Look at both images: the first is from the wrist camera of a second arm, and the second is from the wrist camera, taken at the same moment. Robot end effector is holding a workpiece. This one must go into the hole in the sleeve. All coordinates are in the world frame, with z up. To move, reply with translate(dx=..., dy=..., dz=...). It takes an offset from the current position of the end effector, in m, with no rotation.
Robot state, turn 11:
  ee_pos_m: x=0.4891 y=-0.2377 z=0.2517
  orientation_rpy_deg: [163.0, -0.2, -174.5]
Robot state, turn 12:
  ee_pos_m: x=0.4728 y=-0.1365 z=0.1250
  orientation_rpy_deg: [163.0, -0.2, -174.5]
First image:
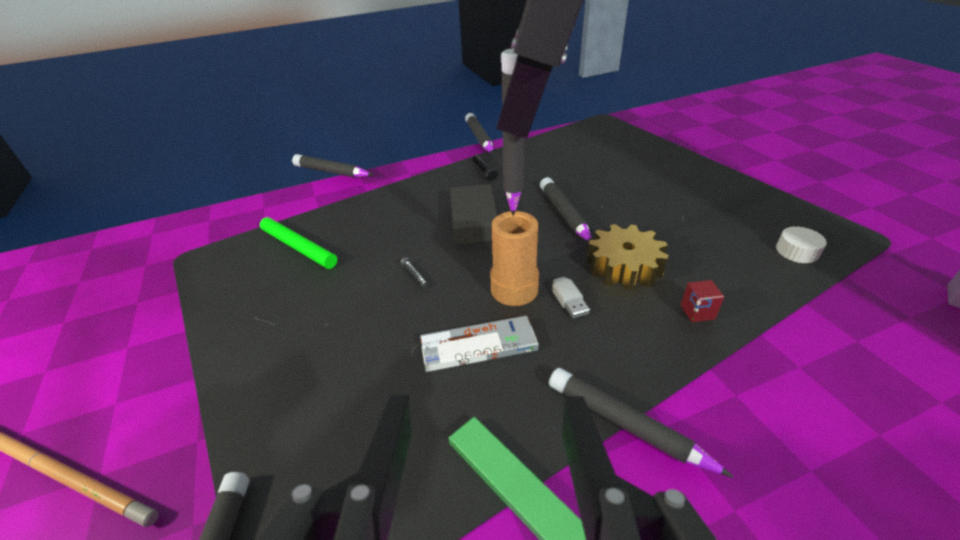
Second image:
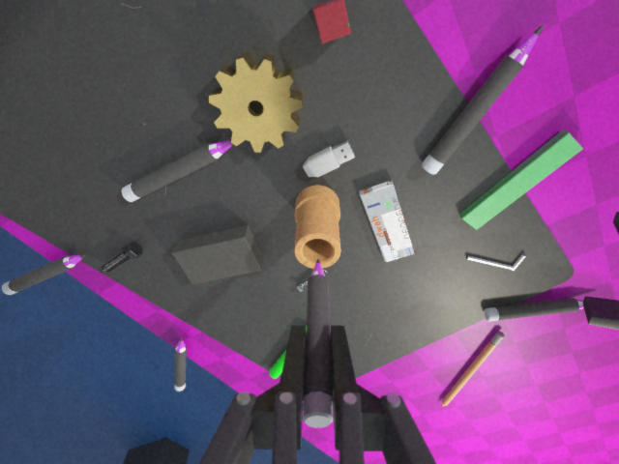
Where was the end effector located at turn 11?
x=0.4891 y=-0.2377 z=0.2517
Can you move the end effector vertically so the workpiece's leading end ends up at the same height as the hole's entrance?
translate(dx=0.0000, dy=0.0000, dz=-0.0065)
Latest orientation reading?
[163.0, -0.2, -174.5]
